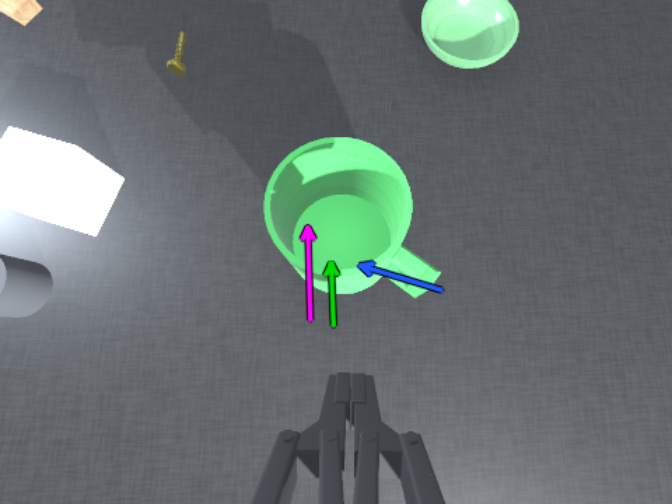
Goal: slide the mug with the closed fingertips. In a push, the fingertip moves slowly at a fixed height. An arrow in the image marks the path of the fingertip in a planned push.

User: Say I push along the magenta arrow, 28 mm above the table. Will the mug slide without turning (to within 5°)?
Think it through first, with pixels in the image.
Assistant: The push goes from [310, 319] to [307, 227].
In the image, it goes mostly up.
The center of mass is at [347, 233].
The push's line passes left of the center of mass.
Pushing up, left of the center of mass, turns it clockwise.
Answer: No.
